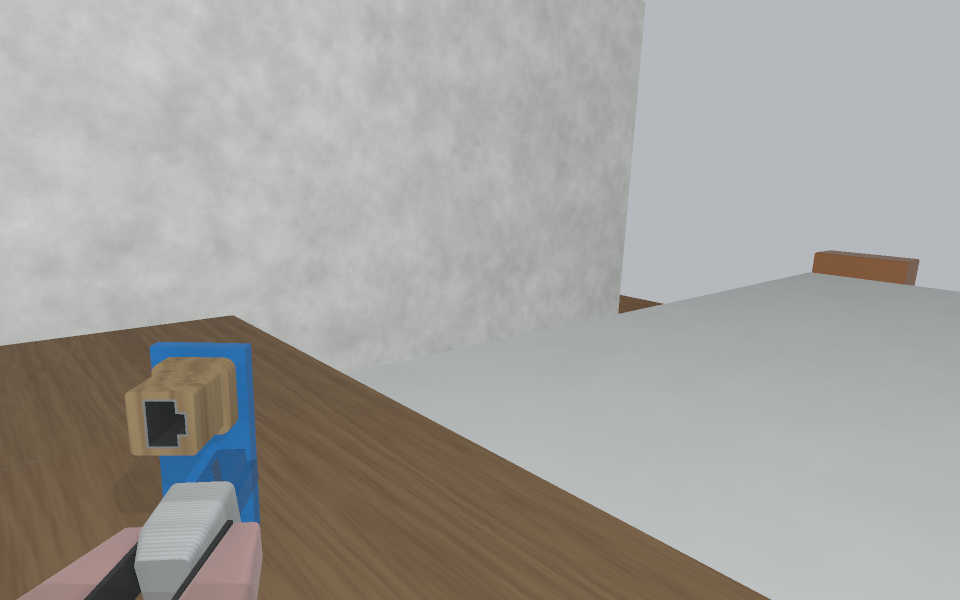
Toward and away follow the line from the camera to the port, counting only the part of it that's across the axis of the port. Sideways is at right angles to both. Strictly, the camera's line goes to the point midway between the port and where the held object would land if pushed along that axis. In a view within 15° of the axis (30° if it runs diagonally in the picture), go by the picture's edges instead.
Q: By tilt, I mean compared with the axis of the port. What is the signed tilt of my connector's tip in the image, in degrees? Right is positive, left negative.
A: -6°
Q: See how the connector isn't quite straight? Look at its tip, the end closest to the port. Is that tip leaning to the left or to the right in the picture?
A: Left
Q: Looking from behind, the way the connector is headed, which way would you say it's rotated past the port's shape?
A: Counterclockwise.
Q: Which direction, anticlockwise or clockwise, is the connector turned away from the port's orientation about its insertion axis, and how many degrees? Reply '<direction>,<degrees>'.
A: anticlockwise,2
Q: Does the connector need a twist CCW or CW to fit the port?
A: It needs a 2° twist CW.
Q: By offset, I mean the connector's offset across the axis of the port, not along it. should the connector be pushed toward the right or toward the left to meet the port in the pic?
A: toward the left
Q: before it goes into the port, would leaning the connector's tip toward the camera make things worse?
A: yes
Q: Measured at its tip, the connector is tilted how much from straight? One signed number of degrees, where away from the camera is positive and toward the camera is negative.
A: -6°
